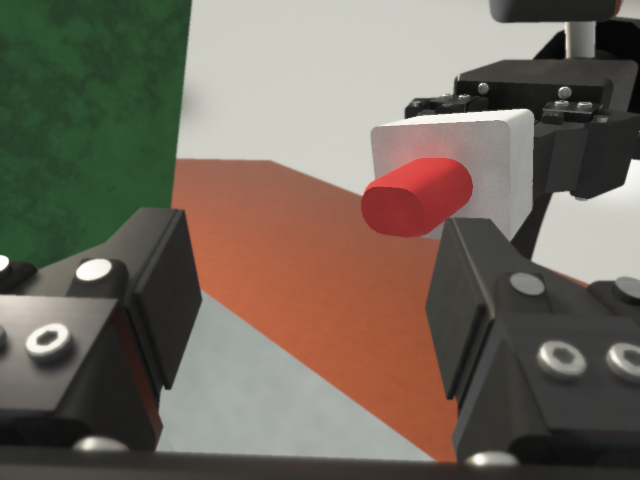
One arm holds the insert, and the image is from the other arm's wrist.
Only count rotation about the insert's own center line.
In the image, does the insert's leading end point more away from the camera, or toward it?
Toward
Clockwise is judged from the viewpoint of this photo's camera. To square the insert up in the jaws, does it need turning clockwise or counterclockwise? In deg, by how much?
8° clockwise
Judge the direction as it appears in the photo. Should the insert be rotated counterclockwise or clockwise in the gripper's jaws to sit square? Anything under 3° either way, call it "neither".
Clockwise
